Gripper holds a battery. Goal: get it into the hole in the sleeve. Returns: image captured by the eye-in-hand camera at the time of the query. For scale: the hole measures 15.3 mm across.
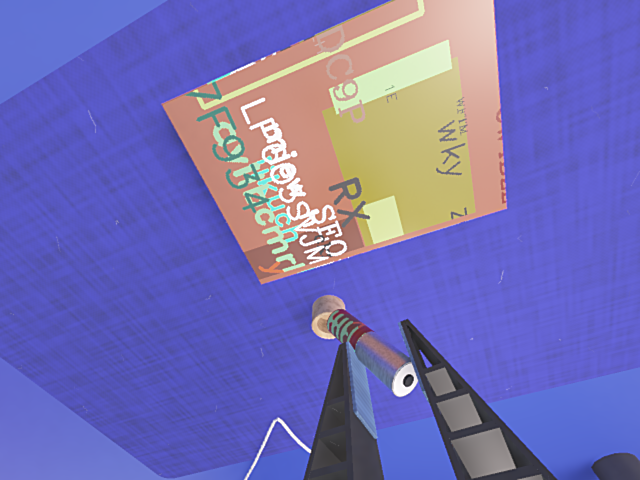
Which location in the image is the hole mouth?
(329, 326)

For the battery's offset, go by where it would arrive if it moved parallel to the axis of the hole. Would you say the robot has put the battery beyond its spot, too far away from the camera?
No

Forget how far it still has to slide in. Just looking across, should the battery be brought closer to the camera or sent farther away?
farther away

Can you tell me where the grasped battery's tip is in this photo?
(337, 321)

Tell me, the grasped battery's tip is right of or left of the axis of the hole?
right

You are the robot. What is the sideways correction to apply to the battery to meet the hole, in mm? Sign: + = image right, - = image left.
-5.0 mm

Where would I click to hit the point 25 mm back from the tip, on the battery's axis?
(366, 345)

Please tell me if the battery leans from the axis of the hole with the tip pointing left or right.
left

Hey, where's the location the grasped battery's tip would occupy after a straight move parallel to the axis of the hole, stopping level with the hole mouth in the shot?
(336, 303)

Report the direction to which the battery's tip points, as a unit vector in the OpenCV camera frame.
[-0.46, -0.18, 0.87]

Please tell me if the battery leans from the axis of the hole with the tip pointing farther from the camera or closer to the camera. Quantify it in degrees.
13° farther

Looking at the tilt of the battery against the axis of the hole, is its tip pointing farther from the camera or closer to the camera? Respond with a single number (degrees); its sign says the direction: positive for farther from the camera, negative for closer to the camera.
13
